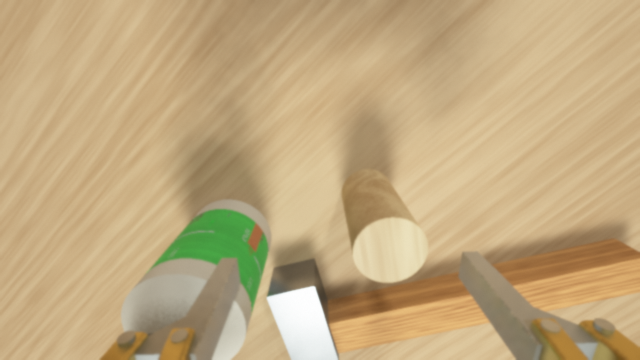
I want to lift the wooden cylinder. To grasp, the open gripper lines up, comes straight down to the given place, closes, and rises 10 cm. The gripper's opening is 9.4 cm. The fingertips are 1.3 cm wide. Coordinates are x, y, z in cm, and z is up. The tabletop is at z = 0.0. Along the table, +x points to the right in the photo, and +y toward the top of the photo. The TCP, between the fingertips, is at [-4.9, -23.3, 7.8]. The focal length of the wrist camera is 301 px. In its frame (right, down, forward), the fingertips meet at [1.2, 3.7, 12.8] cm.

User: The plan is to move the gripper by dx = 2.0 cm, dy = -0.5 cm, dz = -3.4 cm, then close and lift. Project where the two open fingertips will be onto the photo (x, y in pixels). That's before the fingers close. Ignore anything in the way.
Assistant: [291, 239] and [467, 234]

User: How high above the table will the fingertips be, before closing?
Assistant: 4.5 cm

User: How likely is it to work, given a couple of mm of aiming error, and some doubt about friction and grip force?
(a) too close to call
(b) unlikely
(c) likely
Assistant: c

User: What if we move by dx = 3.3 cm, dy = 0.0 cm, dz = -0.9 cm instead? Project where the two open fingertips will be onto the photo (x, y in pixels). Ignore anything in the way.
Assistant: [316, 258] and [523, 252]

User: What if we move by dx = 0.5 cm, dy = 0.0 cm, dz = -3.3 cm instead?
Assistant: [263, 232] and [441, 227]
